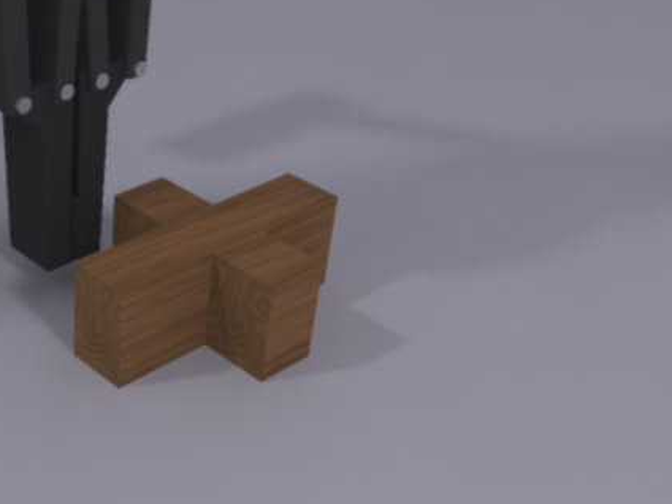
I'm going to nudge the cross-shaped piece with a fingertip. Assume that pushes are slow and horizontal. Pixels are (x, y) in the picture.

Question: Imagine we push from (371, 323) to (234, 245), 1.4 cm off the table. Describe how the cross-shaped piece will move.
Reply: It slides, and turns counterclockwise by about 35° (seen from above).
